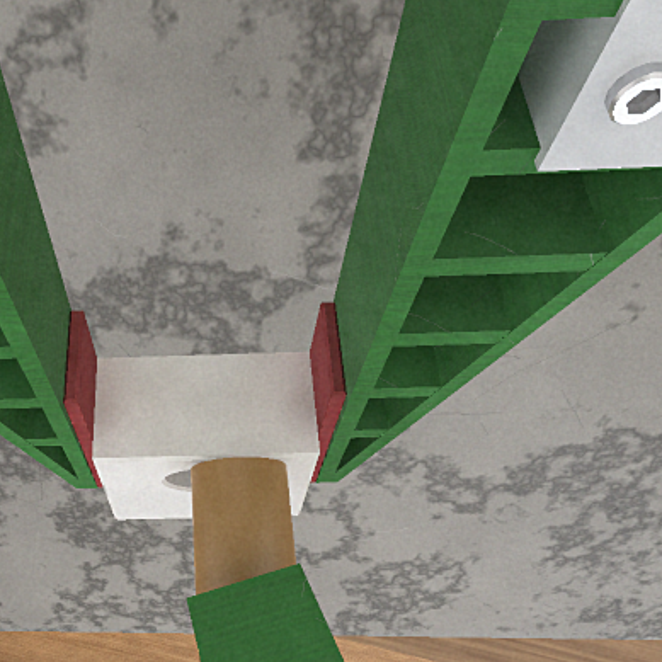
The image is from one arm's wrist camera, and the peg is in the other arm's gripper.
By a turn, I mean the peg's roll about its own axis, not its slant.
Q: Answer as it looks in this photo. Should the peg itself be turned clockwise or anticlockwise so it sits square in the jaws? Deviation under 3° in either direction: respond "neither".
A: anticlockwise
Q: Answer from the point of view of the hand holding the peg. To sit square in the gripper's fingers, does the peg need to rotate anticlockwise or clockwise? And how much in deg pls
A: anticlockwise, 6.3°
